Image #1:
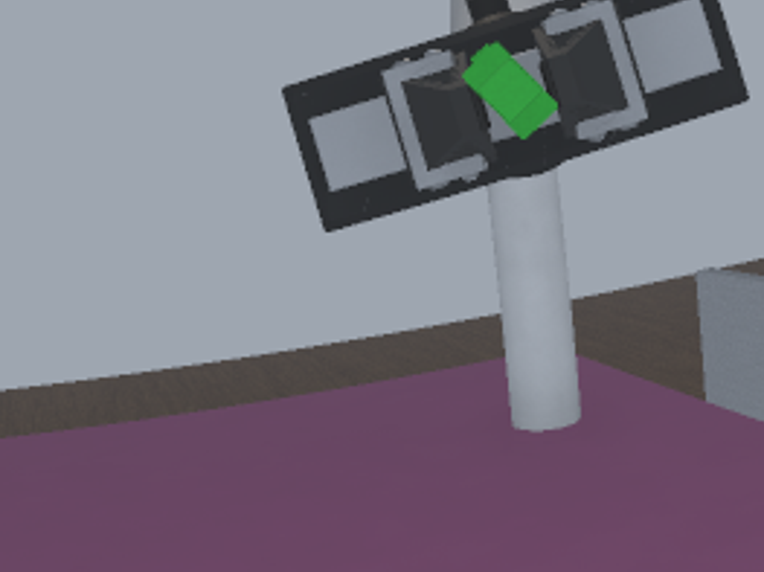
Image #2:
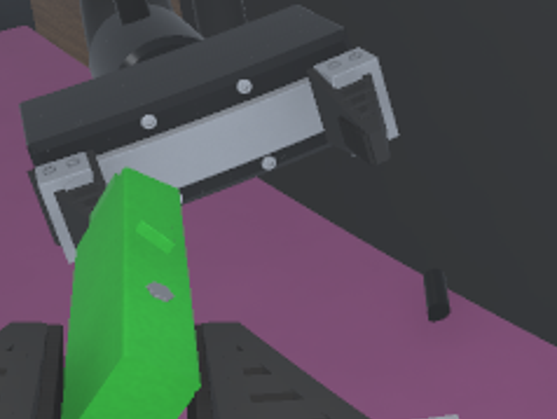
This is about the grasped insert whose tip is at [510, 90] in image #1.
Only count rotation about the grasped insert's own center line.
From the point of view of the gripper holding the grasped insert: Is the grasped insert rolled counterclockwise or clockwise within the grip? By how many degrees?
27° clockwise
